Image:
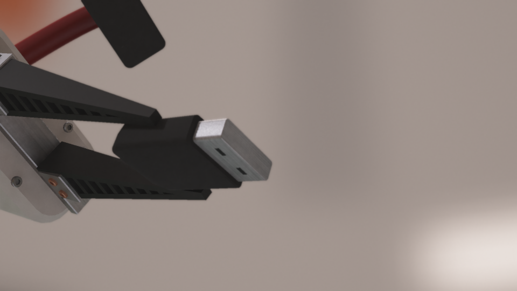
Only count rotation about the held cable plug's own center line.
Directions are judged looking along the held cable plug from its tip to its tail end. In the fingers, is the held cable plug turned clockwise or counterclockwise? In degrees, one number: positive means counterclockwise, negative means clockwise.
14
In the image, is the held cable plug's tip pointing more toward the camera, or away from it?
toward
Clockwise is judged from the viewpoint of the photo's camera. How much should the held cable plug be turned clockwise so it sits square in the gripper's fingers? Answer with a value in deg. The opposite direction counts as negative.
14
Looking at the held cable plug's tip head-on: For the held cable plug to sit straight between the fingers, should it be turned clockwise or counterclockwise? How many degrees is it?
14° clockwise
